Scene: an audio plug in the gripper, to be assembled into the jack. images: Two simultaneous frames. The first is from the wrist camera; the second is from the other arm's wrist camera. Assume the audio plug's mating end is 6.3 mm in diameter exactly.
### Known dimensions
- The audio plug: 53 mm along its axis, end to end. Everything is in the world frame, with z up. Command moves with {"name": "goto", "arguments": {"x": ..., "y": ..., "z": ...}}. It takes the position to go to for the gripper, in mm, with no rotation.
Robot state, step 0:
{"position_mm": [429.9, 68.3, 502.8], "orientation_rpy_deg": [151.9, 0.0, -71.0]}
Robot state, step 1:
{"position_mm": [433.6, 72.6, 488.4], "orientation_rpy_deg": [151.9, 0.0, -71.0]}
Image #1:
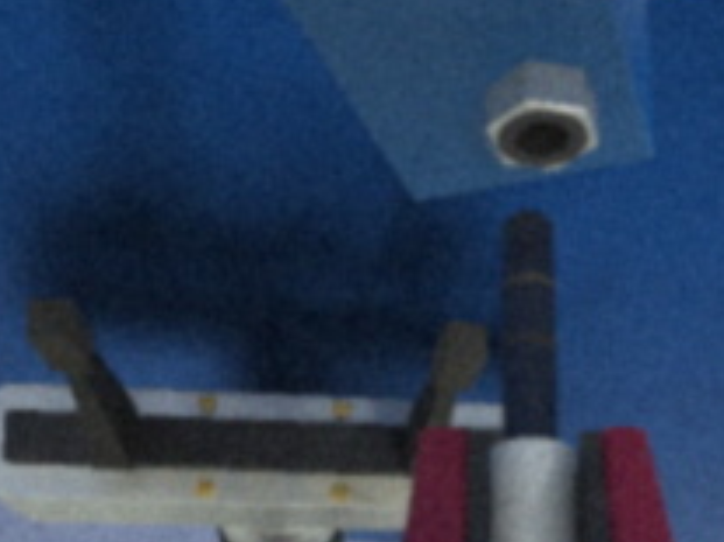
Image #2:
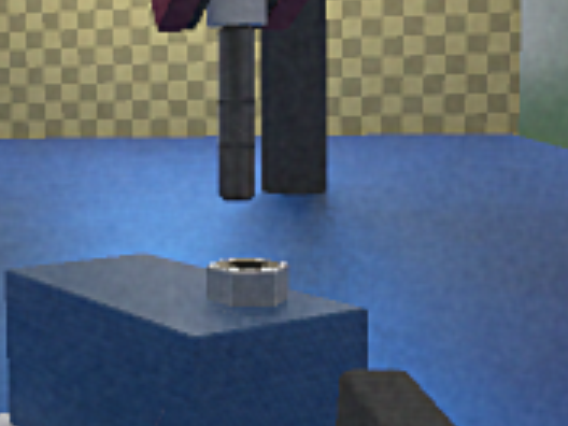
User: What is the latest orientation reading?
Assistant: [151.9, 0.0, -71.0]
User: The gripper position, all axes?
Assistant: [433.6, 72.6, 488.4]
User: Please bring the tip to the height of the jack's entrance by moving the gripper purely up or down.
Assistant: {"name": "goto", "arguments": {"x": 433.6, "y": 72.6, "z": 477.1}}
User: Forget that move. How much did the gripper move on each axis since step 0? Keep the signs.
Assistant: [3.7, 4.3, -14.4]
